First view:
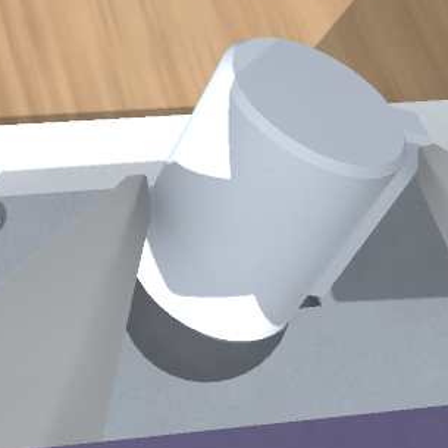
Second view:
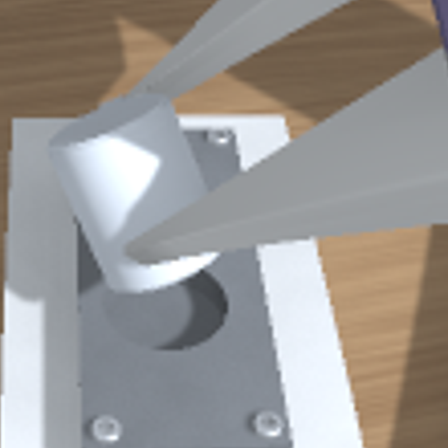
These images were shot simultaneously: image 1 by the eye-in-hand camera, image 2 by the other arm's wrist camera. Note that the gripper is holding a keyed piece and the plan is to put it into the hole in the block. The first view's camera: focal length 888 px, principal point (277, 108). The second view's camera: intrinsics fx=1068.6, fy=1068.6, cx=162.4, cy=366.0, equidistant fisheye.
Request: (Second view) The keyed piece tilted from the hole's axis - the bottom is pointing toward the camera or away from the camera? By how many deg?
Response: 22° toward
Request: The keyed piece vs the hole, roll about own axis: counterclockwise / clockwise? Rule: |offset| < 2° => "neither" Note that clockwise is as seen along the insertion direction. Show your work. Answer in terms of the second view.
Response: Across its bottom, its midline runs from (114, 282) to (222, 243)
Matched to the hole, that would run from (114, 282) to (222, 242)
So it's rolled about 1° clockwise
Answer: neither
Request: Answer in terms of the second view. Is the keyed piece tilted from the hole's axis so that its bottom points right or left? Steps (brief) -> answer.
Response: Bottom at (167, 262)
30 mm back along its center line: (121, 153)
If it were straight, that would be at (174, 168)
The difference has a component of 55.4 px left
At about 4.32 px/mm, that's 55.4 / 4.32 = 12.8 mm
Its top leans asin(12.8 / 30) = 25° that way, so its bottom points right
Answer: right
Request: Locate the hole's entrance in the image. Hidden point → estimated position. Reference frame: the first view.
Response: (207, 293)
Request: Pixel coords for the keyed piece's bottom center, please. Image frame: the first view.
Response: (212, 269)
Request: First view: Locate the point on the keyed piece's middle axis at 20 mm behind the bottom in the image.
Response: (263, 187)
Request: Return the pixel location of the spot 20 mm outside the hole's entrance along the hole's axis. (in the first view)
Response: (216, 260)
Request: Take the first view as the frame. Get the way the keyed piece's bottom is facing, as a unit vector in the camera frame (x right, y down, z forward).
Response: [-0.45, 0.74, 0.50]
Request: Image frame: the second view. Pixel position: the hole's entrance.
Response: (165, 302)
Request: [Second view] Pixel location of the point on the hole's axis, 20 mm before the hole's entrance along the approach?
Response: (169, 246)
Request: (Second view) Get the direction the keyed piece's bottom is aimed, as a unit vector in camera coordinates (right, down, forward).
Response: [0.37, 0.82, 0.43]
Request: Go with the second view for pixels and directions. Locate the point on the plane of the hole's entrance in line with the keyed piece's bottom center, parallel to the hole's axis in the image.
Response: (165, 303)
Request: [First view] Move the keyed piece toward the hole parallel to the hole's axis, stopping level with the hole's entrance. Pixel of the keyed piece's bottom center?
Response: (205, 292)
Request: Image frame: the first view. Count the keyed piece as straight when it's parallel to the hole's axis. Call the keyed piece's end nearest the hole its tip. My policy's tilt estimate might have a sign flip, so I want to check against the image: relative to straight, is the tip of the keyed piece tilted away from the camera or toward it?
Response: The tip is tilted toward the camera.
